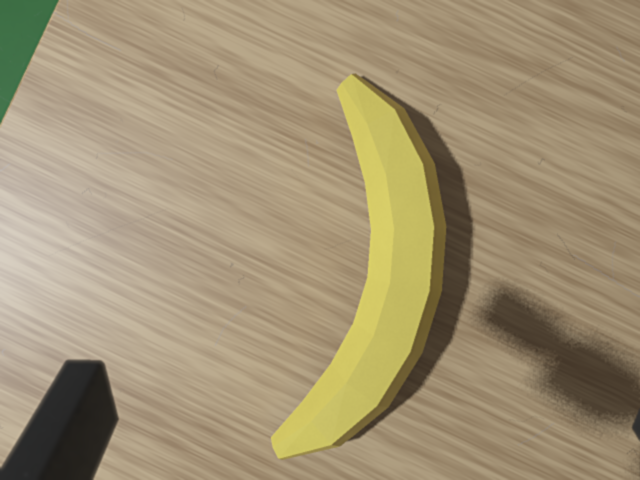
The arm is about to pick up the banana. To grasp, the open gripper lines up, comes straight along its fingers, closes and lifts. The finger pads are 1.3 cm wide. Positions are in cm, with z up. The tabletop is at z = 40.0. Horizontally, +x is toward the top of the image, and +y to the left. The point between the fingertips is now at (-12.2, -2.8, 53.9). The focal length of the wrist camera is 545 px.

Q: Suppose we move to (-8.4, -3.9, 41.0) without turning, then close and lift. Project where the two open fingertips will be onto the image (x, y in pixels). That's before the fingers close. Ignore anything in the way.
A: (254, 215) and (489, 218)

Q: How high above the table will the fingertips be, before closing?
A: 1.0 cm

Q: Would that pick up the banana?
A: Yes.
